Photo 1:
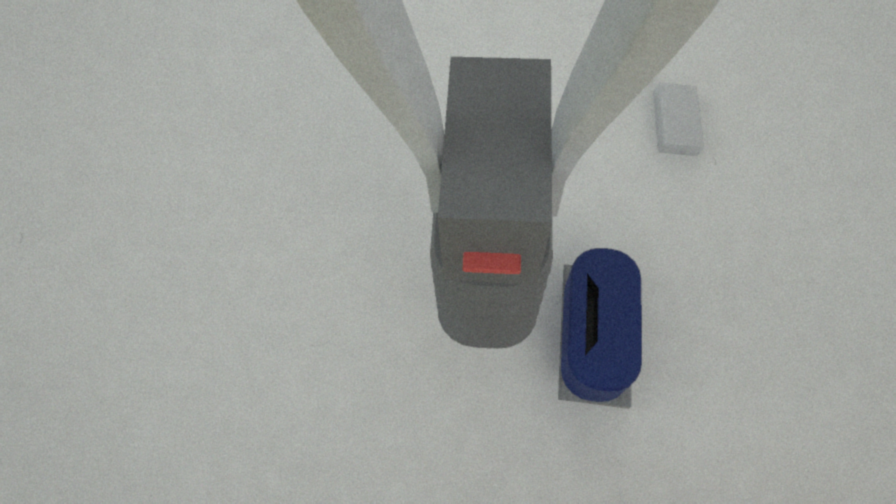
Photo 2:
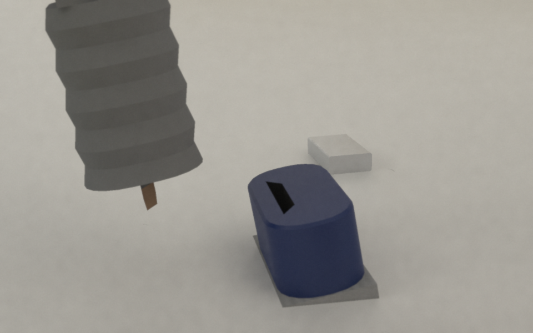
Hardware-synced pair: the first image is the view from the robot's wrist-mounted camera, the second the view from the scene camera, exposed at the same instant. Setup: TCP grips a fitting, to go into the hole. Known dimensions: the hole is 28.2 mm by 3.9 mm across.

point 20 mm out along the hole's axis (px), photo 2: (267, 124)
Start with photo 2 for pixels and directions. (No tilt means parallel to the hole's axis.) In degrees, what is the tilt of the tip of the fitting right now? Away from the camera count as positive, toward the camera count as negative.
-2°
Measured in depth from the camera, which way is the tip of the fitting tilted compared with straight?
Toward the camera
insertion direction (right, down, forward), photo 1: [0.05, 0.39, 0.92]
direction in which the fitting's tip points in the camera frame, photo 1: [0.03, 0.42, 0.91]
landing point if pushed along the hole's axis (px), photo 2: (155, 221)
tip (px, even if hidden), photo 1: (487, 289)
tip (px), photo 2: (149, 197)
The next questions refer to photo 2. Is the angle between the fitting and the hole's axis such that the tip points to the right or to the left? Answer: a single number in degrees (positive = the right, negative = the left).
-1
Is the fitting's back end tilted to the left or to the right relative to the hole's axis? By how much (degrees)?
right, 1°
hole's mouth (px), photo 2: (281, 195)
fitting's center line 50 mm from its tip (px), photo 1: (492, 214)
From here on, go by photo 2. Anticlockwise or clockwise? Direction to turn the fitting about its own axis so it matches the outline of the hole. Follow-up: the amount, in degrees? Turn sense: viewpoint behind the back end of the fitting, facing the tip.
clockwise, 3°
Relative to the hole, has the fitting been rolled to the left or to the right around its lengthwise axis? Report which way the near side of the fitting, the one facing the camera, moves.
right
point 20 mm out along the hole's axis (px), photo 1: (603, 293)
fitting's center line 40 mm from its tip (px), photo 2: (115, 47)
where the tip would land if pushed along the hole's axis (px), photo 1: (487, 296)
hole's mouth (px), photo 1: (592, 313)
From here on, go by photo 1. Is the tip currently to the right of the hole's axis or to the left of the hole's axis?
left
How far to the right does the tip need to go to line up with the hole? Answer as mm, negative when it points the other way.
34
